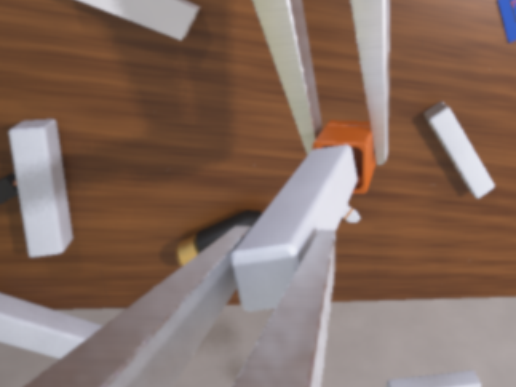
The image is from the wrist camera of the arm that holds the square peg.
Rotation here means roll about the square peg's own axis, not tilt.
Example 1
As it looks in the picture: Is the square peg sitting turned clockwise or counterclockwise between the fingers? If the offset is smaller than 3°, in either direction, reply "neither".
Counterclockwise
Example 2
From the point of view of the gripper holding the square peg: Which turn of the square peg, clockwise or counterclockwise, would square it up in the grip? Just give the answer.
Clockwise
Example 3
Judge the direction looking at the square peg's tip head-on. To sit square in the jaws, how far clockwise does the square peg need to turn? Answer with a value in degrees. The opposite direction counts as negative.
-11
